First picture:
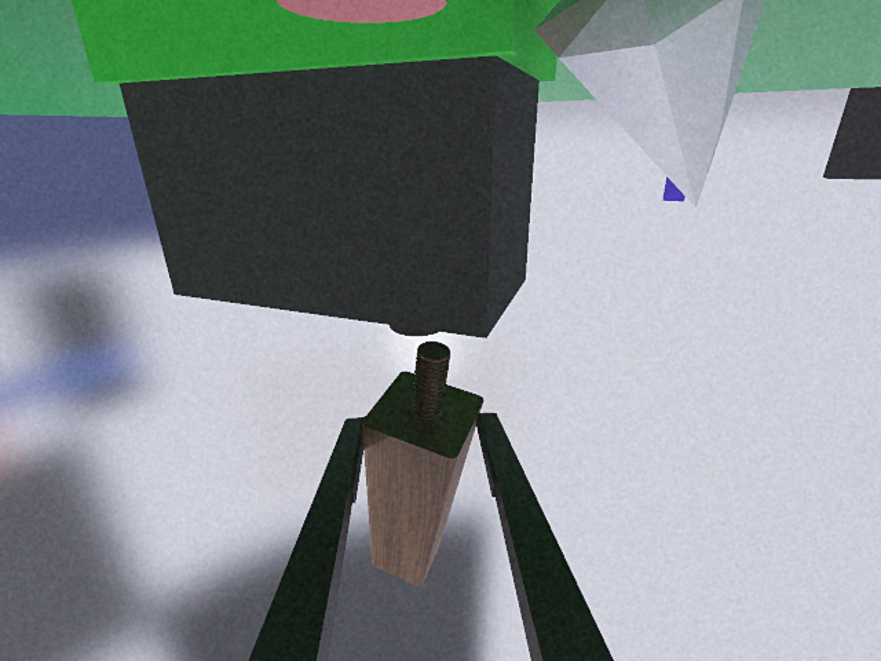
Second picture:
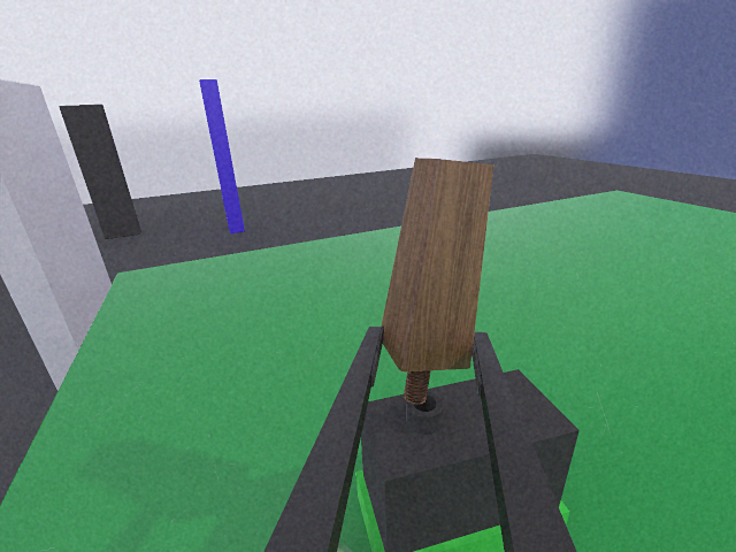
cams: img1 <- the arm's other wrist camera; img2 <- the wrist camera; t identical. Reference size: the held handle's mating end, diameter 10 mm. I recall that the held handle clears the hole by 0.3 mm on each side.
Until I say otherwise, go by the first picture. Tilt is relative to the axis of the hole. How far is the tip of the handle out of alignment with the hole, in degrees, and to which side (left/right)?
7 degrees, right
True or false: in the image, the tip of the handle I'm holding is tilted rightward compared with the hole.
True
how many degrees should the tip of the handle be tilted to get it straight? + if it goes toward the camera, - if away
-9°
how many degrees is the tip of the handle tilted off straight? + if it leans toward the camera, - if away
+9°
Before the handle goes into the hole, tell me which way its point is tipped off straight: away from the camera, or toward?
Toward
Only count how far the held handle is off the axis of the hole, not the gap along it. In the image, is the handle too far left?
No
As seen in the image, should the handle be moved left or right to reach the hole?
Left
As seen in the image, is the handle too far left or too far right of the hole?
Too far right
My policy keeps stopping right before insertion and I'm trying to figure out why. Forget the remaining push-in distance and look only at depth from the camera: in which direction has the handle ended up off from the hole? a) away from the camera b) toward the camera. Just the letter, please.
b
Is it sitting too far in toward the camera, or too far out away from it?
Too far in toward the camera
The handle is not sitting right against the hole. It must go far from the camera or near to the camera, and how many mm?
Far from the camera, by 3.9 mm.
